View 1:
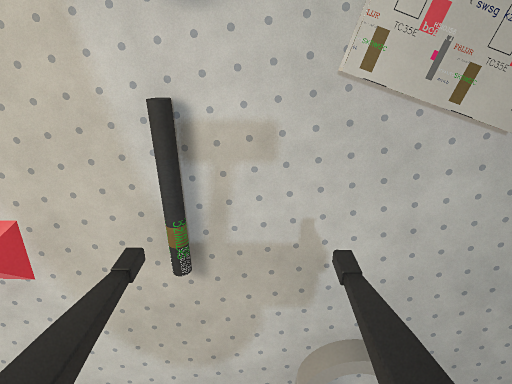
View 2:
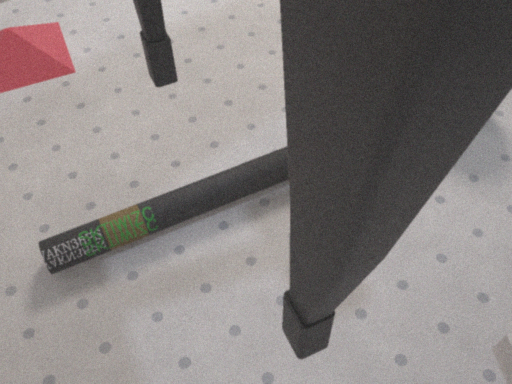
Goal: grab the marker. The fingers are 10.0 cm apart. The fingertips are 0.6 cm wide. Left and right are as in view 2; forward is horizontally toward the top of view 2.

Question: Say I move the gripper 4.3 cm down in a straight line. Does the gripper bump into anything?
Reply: No
